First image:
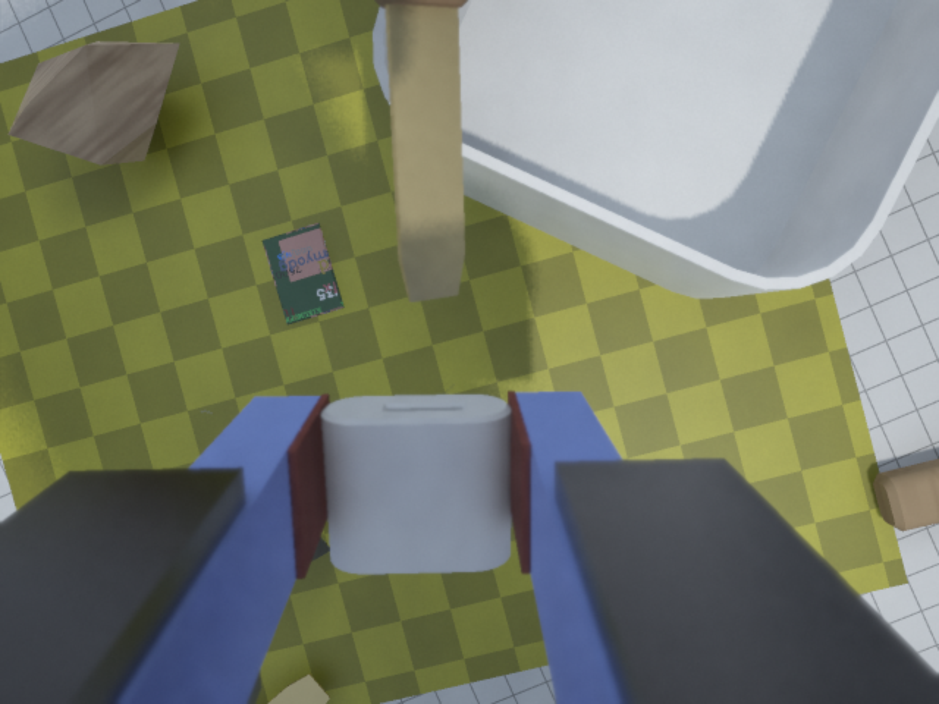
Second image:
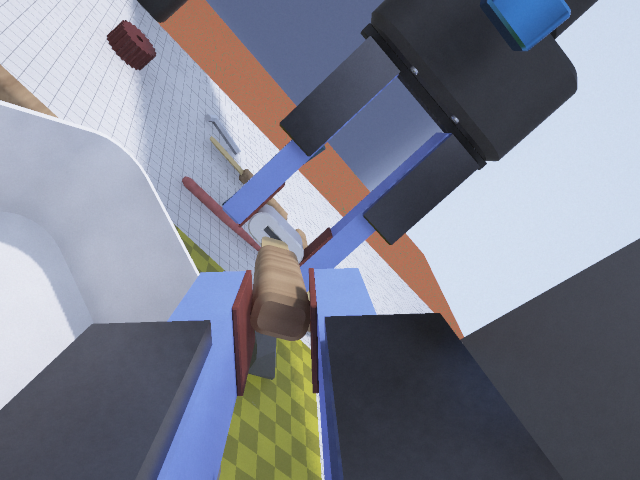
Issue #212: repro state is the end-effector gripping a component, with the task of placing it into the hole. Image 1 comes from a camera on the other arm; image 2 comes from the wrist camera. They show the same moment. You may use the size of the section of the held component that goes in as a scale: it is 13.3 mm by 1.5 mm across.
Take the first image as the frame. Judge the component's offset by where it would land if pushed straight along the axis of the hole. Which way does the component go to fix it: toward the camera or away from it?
Away from the camera, 3.0 mm.

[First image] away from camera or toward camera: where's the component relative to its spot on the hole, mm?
toward camera, 3.0 mm

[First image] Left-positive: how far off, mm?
-2.3 mm

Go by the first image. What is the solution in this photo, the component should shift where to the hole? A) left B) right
A

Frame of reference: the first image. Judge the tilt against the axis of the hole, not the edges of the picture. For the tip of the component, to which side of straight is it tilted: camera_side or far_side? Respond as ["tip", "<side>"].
["tip", "far_side"]
